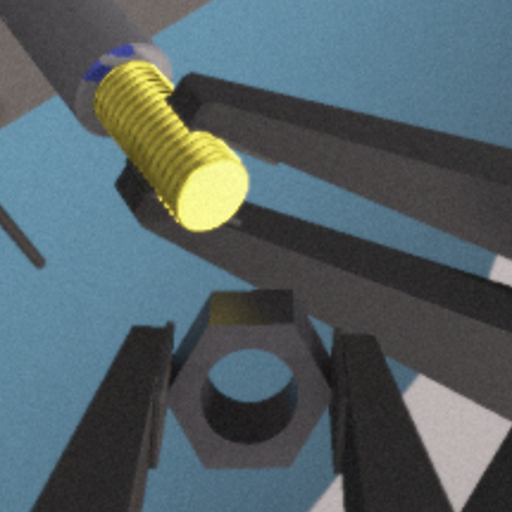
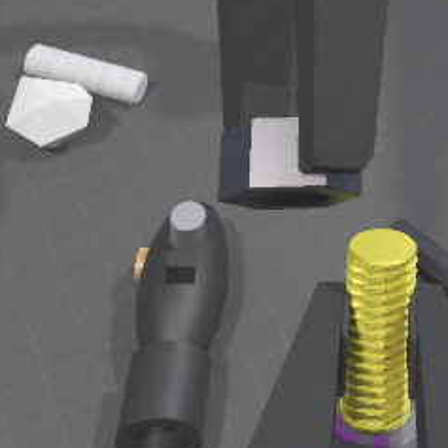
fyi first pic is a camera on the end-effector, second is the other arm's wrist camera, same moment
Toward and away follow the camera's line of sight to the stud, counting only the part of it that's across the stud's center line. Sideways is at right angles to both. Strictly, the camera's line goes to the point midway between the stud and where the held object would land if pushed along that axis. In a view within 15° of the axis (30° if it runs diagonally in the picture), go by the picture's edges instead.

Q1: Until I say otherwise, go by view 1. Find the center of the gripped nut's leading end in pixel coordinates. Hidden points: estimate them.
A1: [251, 357]
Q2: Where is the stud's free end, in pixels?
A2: [213, 195]
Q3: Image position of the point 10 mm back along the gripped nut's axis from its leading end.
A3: [249, 396]
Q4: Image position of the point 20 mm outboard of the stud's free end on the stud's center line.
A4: [285, 282]
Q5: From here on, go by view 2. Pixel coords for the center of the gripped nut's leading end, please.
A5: [290, 199]
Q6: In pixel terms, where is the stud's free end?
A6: [382, 245]
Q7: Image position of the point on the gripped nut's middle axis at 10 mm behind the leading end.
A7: [291, 133]
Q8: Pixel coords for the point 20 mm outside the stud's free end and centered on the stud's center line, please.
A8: [388, 128]
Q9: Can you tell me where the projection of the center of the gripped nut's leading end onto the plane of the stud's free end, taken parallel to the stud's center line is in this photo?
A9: [286, 277]
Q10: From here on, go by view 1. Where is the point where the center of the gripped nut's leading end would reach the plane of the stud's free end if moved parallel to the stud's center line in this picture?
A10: [208, 300]
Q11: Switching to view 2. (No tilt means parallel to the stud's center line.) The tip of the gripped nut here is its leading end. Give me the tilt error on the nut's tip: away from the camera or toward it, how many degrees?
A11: Toward the camera, 34.9°
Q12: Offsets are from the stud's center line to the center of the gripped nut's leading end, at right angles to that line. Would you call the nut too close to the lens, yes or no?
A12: Yes
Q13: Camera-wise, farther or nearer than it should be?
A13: Nearer
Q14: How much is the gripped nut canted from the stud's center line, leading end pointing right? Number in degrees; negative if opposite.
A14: 2.8
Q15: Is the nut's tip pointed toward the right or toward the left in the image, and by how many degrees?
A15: Toward the right, 2.8°
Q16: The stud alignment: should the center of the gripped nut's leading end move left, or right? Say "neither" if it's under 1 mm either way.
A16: Right
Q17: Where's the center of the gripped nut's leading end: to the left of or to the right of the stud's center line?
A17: Left
